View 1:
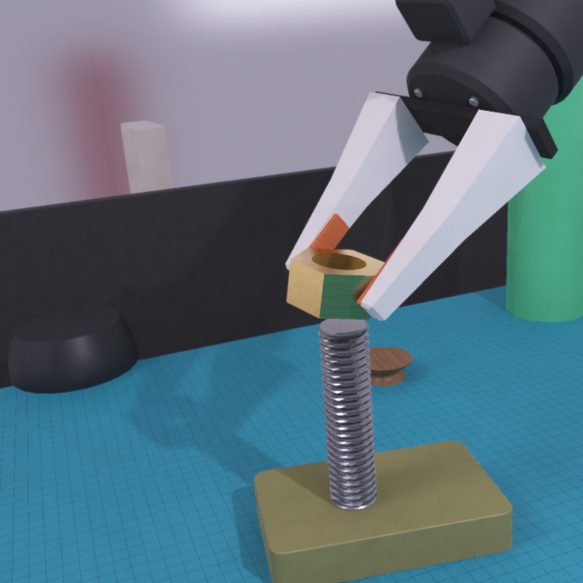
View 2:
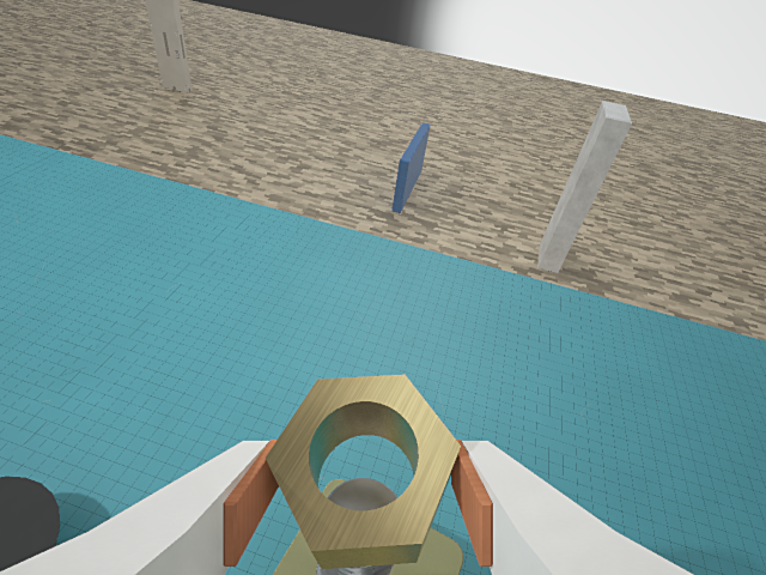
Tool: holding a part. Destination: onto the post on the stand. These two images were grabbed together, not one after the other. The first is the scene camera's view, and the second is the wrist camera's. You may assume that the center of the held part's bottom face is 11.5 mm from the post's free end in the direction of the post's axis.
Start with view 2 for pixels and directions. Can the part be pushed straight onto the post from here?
Not yet. Tilt the part's upper end 5.4° right and 8.4° farther from the camera, pivoting on its bottom. Shift the part 1 mm right and 5 mm closer to the camera. Then guide it straight on.
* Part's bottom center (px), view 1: x=334, y=303
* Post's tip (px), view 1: x=343, y=324
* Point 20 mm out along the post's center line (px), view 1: x=340, y=283
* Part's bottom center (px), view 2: x=366, y=481
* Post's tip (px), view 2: x=363, y=518
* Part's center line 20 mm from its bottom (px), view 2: x=363, y=452
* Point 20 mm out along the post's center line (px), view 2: x=370, y=485
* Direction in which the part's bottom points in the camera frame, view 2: [0.00, 0.65, 0.76]
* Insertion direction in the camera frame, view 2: [-0.12, 0.73, 0.67]
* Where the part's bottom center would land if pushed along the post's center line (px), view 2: x=362, y=500
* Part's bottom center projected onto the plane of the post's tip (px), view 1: x=335, y=327
